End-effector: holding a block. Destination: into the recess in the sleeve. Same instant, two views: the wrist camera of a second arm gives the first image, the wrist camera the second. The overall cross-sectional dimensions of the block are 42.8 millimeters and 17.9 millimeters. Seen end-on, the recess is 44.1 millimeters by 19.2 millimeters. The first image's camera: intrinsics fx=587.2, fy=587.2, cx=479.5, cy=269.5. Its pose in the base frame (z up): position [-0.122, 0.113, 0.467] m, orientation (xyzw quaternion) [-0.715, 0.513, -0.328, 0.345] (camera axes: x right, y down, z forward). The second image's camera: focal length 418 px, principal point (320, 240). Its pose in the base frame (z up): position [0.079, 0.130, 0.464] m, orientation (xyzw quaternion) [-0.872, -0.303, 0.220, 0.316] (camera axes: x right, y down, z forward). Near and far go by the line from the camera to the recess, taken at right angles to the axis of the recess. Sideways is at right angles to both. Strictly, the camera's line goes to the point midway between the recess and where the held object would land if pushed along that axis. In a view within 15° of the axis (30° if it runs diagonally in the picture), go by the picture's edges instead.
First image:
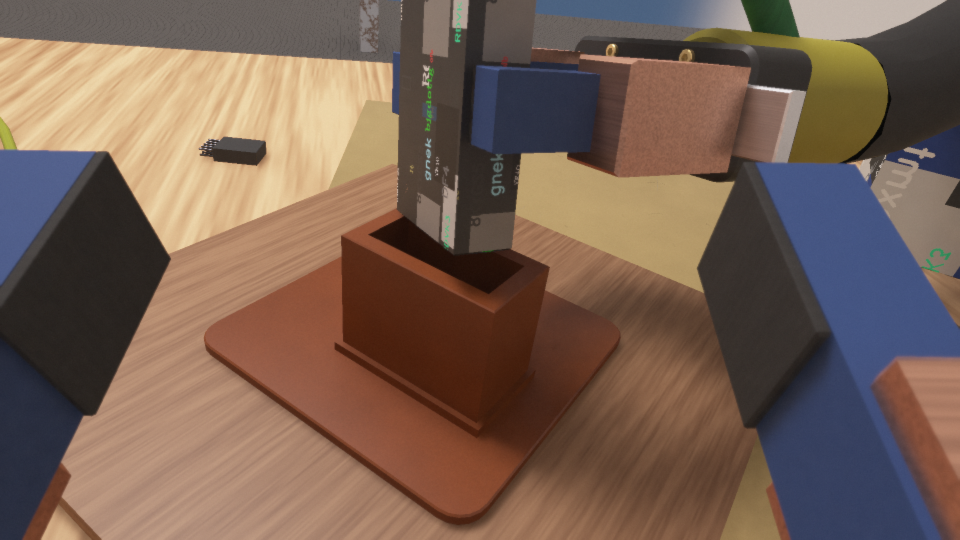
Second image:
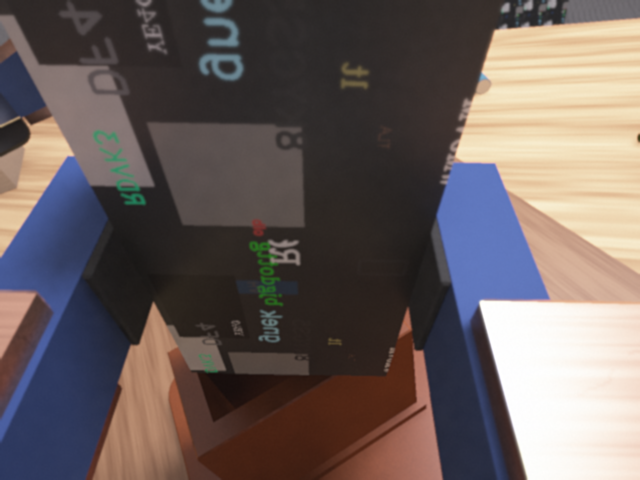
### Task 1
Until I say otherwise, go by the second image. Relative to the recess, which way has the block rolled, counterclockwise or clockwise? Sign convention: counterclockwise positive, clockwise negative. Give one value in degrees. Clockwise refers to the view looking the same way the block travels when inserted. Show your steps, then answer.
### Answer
Across its bottom, its midline runs from (203, 337) to (379, 340)
Matched to the recess, that would run from (206, 379) to (365, 303)
So it's rolled about 29° clockwise
Answer: -29
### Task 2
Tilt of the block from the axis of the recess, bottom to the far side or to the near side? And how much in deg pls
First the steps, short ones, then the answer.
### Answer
Bottom at (291, 339)
50 mm back along its center line: (276, 175)
If it were straight, that would be at (212, 167)
The difference has a component of 26.4 px to the near side
At about 3.78 px/mm, that's 26.4 / 3.78 = 7.0 mm
Its back end leans asin(7.0 / 50) = 8° that way, so its bottom points to the far side
Answer: Far side, 8°
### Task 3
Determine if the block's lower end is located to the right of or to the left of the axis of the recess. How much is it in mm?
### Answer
Right, 1.9 mm
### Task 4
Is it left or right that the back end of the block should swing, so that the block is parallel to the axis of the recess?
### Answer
Left
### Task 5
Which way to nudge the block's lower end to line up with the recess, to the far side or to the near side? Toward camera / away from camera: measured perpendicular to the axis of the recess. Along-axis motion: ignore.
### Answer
Far side
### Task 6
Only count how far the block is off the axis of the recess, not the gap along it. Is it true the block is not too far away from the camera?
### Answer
Yes
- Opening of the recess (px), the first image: (445, 250)
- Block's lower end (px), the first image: (449, 229)
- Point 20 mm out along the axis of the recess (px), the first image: (451, 189)
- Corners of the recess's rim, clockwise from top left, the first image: (367, 234), (409, 213), (524, 266), (488, 294)
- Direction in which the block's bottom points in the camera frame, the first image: [-0.07, 0.93, 0.37]
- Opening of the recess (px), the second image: (283, 341)
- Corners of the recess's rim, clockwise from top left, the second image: (191, 357), (340, 275), (379, 324), (213, 422)
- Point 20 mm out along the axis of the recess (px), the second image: (260, 293)
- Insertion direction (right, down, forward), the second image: [0.19, 0.68, 0.70]
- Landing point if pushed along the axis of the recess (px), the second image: (296, 349)
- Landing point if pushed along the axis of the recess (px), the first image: (448, 243)
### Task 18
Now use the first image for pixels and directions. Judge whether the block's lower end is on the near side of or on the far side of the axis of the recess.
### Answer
Far side
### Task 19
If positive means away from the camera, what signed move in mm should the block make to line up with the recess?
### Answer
-4.1 mm
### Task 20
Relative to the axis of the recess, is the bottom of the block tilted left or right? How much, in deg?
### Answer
Right, 2°
